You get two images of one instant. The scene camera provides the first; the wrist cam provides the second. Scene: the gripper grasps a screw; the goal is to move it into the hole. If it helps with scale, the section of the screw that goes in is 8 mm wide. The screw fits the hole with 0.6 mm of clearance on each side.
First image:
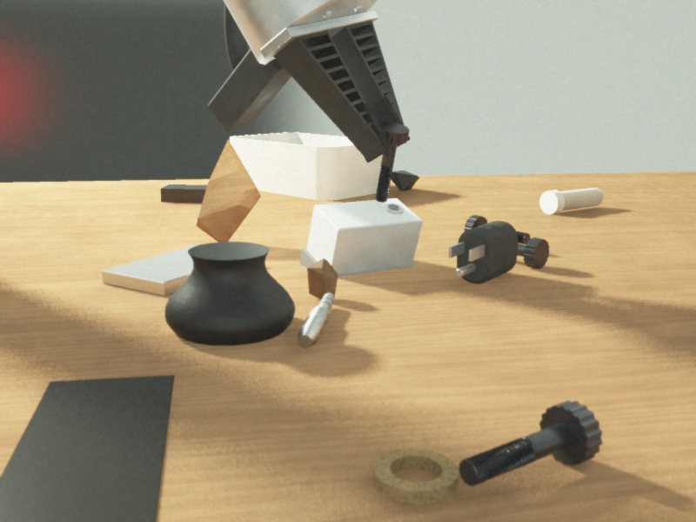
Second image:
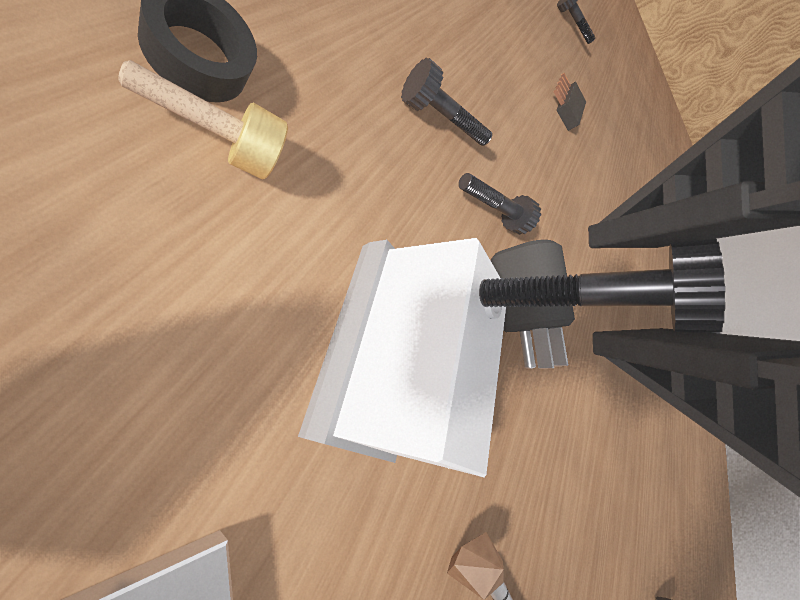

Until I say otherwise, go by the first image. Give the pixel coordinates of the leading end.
(381,199)
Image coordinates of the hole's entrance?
(394,207)
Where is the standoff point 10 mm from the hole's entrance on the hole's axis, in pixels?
(397,193)
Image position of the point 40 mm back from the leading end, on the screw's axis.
(391,140)
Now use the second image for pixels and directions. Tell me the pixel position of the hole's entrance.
(496,298)
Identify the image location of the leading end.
(484,293)
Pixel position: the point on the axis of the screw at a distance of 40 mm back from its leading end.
(665,287)
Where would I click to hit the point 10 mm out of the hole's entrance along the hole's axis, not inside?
(530,297)
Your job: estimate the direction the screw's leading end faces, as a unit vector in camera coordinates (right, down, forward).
[-0.81, 0.03, 0.58]
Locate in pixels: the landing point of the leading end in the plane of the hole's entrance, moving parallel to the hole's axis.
(483,293)
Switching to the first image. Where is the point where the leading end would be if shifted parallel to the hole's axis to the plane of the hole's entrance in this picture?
(380,200)
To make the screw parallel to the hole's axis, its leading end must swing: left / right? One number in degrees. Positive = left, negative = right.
2
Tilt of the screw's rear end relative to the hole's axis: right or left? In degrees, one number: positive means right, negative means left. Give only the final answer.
-2
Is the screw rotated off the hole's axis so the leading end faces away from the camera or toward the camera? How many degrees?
0 degrees
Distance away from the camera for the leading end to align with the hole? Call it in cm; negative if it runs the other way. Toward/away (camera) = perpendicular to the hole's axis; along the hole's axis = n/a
-0.61
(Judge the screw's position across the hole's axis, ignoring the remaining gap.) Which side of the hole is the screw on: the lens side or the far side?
the far side
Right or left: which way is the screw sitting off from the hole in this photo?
left
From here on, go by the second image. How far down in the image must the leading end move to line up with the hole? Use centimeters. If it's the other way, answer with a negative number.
0.17
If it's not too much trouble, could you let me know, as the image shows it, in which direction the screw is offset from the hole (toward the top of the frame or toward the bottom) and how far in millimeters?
Toward the top of the frame, 1.7 mm
